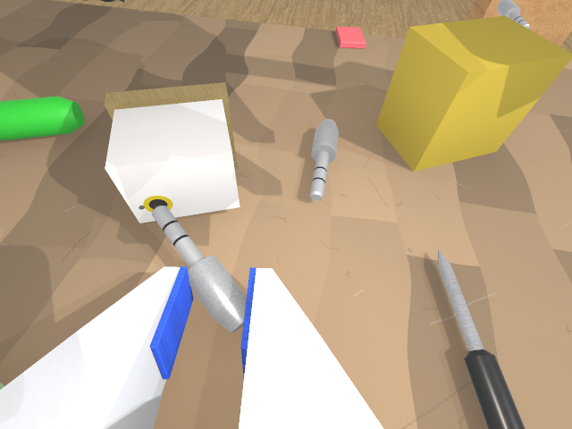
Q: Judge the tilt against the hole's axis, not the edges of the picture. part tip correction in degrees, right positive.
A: 29
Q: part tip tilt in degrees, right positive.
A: -29
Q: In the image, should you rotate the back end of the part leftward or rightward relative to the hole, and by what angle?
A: Leftward, 29°
